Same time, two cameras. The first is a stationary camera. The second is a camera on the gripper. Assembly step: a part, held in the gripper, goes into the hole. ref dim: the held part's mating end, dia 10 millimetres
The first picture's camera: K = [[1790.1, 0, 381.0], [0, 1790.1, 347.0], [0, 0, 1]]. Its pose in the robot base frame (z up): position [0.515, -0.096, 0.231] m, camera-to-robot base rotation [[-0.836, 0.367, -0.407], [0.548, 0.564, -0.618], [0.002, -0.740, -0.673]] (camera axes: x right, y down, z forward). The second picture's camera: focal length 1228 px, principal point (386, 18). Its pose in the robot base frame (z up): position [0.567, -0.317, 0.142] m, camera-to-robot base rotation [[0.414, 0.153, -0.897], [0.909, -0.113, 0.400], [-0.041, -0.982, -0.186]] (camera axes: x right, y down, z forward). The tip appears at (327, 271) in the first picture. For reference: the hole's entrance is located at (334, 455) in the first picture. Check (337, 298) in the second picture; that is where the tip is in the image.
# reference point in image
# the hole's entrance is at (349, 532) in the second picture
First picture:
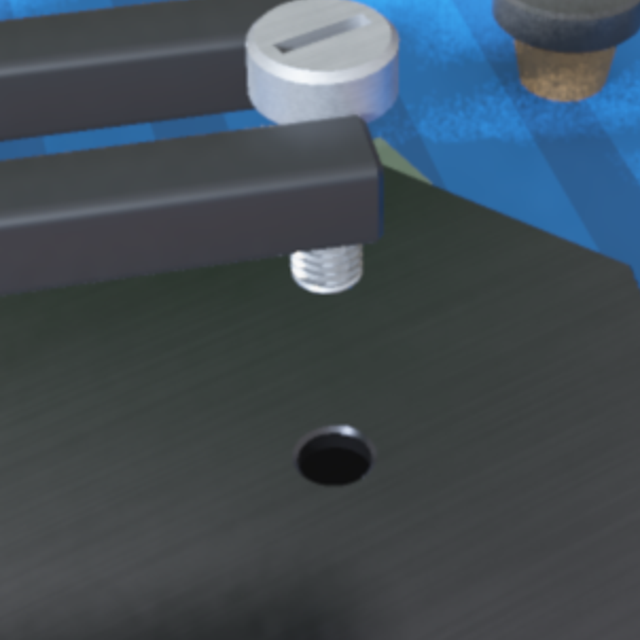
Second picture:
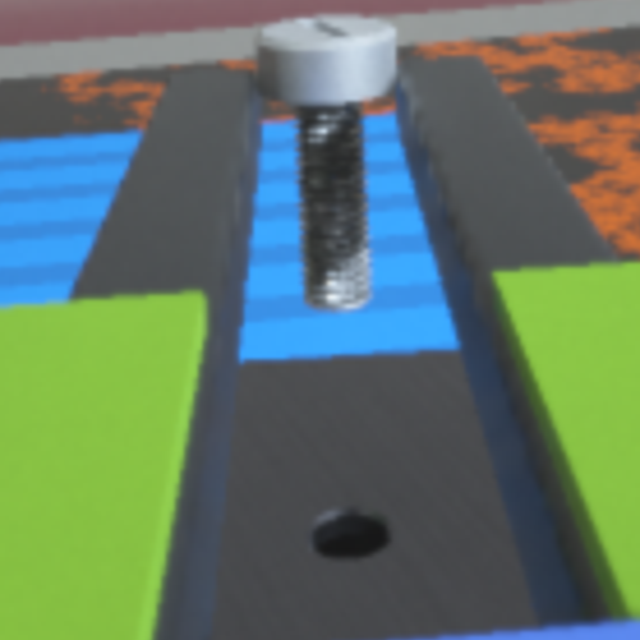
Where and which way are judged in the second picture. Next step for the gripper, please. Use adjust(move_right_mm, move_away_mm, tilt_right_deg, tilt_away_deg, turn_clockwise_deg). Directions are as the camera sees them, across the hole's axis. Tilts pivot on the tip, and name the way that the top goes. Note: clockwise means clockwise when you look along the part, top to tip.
adjust(0.1, 0.5, 0, 0, 0)
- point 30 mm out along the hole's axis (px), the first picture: (331, 306)
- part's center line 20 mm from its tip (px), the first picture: (324, 154)
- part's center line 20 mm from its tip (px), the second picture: (331, 160)
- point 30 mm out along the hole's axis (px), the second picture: (340, 340)
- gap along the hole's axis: 36.5 mm
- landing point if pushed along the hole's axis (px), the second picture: (349, 534)
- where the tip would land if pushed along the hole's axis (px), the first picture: (331, 456)
